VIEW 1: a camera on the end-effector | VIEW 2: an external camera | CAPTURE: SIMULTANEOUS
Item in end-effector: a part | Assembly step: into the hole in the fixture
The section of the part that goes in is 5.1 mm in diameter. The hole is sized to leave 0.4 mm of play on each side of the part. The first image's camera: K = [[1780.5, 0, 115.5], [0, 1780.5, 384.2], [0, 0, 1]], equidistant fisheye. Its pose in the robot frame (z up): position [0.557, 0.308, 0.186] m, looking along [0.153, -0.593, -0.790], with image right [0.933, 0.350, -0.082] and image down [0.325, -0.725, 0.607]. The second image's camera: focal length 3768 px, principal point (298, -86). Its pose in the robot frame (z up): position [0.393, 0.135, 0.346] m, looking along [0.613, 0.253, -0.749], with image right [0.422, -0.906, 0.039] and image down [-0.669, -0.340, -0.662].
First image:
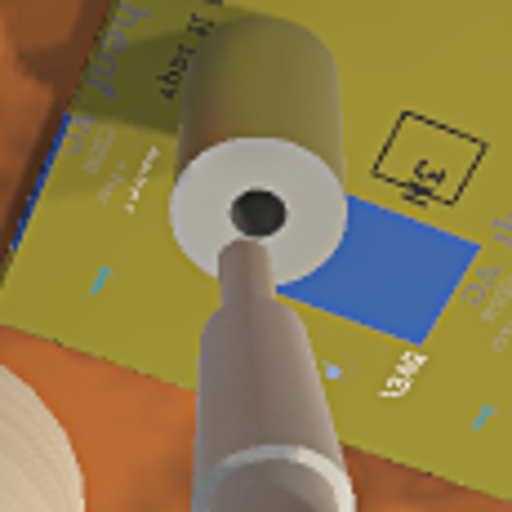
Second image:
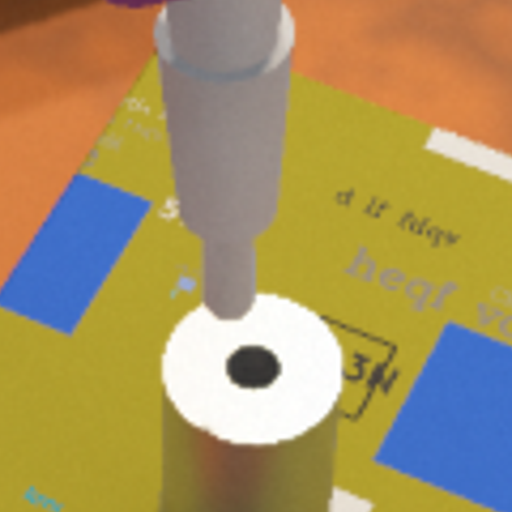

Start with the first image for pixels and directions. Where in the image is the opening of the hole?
(258, 213)

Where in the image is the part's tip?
(243, 257)

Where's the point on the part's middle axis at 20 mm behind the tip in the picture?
(257, 376)

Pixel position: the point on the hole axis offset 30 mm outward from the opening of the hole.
(252, 394)

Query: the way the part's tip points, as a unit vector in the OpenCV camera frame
[0.00, -0.57, 0.82]

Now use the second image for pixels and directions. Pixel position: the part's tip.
(229, 306)

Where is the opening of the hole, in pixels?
(252, 367)

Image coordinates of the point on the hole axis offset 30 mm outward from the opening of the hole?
(262, 186)

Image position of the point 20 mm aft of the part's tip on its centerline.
(227, 168)

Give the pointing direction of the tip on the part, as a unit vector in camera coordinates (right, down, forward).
[0.00, 0.72, 0.69]

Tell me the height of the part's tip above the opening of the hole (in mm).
12.0

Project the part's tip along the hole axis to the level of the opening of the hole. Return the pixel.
(226, 376)

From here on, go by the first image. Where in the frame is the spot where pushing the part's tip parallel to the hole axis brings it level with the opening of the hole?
(246, 191)

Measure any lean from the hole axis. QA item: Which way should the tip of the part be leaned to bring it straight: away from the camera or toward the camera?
The tip should be leaned 3° toward the camera.

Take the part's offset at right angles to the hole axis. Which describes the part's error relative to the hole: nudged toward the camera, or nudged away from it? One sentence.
It's nudged toward the camera.

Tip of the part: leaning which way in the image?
Left

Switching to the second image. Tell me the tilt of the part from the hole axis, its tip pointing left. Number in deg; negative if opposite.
-2

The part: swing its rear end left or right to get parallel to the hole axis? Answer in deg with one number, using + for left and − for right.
-2
